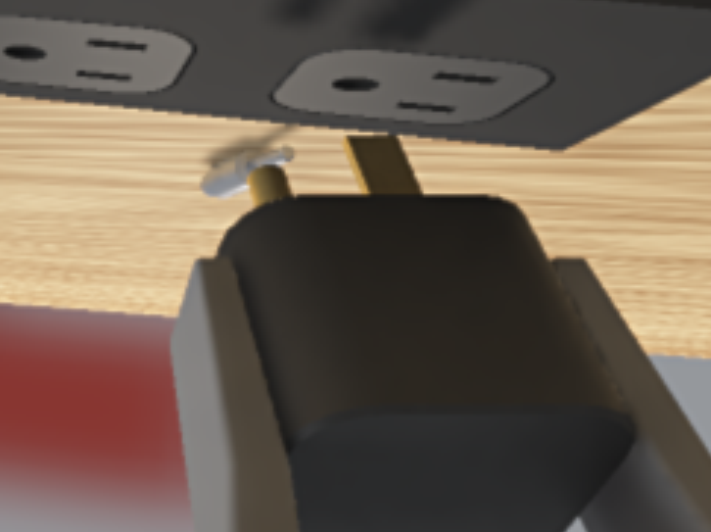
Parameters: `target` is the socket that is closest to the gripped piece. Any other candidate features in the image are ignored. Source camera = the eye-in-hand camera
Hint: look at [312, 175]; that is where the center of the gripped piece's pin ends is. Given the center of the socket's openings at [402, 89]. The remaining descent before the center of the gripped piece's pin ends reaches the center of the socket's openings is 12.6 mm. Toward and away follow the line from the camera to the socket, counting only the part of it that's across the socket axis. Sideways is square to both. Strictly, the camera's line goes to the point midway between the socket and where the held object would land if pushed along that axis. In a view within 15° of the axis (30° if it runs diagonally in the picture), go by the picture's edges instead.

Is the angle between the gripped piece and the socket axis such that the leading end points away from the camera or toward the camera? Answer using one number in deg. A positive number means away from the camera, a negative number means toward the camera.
30

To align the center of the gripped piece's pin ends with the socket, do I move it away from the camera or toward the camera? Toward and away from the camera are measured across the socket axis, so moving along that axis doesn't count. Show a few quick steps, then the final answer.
Leading end at [312, 175], socket at [402, 89]
Gap along the axis ≈ 12.6 mm
Pushed straight in, it lands at [318, 79]
Its miss has a component of 9.5 px toward the camera
Scale that way ≈ 2.47 px/mm
Offset = 9.5 / 2.47 = 3.8 mm
Answer: away

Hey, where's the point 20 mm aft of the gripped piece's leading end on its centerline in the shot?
[356, 296]

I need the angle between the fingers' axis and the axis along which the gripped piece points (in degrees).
0

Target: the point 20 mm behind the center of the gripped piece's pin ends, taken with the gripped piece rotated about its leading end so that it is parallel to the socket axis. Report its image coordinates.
[301, 333]

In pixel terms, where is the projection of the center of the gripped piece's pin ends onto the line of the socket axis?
[397, 185]
